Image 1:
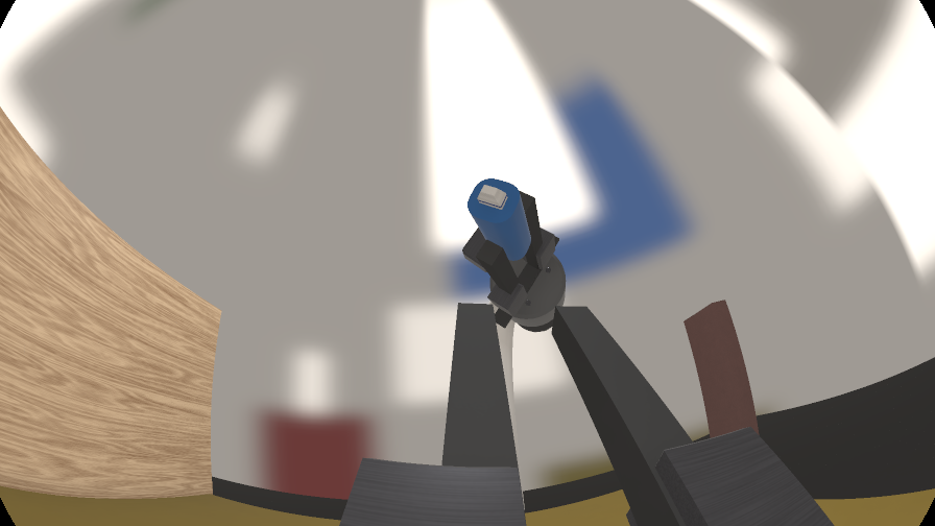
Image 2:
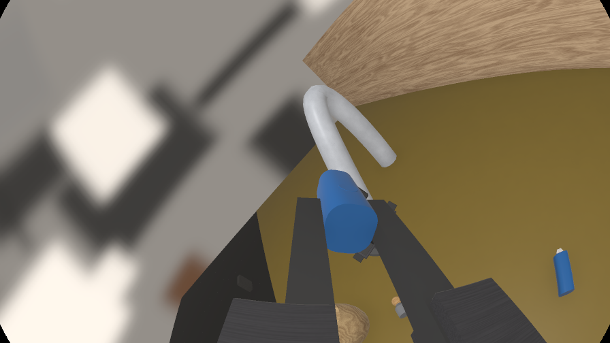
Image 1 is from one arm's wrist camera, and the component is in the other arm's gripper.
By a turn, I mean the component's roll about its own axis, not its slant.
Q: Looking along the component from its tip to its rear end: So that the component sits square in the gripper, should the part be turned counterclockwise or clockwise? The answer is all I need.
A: clockwise
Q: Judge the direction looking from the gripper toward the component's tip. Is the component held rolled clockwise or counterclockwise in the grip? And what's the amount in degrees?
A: clockwise, 8°
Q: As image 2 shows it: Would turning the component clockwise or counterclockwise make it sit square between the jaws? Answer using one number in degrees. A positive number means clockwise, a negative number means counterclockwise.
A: -8
